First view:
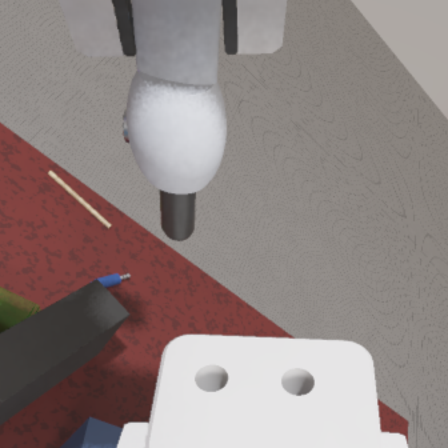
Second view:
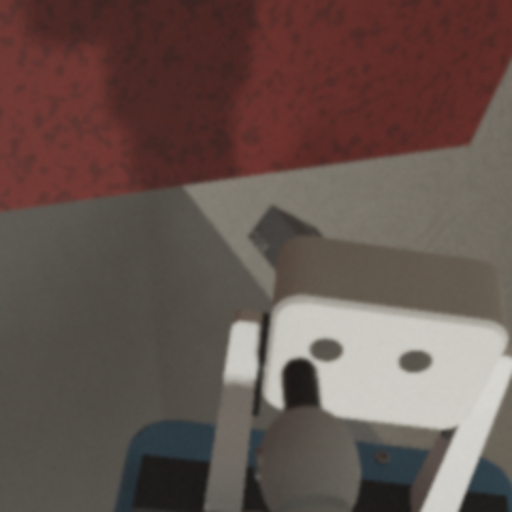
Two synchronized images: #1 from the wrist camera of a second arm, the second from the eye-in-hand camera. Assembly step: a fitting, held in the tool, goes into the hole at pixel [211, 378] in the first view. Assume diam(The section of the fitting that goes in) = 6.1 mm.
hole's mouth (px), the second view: (326, 350)
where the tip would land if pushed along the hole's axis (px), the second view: (305, 274)
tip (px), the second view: (298, 366)
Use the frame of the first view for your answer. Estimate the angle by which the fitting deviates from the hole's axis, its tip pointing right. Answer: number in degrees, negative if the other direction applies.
-7.4
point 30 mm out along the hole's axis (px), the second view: (319, 479)
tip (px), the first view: (178, 232)
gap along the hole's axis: 21 mm
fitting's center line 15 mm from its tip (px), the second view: (306, 445)
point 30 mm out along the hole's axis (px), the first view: (196, 261)
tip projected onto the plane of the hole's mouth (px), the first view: (191, 311)
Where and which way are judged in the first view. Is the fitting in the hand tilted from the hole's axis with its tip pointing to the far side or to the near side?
far side
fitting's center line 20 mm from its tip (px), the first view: (177, 121)
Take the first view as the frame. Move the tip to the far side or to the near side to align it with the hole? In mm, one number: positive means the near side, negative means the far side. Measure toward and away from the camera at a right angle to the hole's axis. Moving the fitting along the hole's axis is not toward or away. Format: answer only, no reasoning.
+19
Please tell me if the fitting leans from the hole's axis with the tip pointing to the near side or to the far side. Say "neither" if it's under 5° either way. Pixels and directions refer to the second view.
neither
